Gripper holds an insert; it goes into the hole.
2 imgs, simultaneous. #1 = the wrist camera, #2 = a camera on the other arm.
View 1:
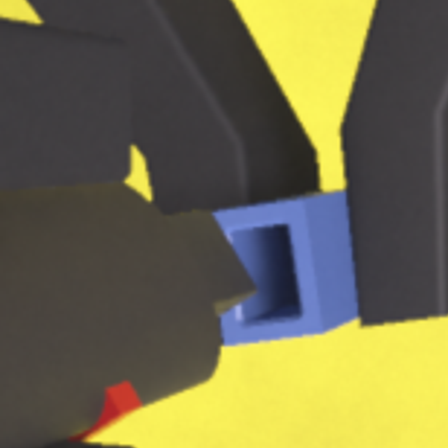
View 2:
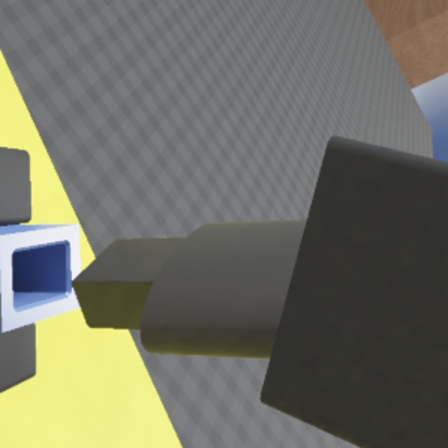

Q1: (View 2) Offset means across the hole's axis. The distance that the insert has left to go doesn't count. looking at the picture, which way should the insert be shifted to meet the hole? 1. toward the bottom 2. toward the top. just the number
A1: 2

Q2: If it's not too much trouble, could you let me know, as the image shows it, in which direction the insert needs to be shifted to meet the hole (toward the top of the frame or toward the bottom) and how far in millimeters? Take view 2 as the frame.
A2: Toward the top of the frame, 1 mm

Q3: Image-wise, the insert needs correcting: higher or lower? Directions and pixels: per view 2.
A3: Higher

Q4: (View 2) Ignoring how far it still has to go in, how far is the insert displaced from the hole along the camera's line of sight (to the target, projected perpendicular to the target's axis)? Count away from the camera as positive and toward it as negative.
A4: -2 mm

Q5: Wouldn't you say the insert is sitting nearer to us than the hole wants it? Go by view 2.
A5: Yes

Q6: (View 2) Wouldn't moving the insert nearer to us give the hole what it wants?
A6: No

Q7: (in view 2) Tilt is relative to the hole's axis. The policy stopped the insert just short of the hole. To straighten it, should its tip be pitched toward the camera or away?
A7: Its tip should be pitched toward the camera.

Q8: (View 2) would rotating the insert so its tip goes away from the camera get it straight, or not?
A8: no

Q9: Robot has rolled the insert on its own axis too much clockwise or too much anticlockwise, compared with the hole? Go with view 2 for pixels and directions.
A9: anticlockwise
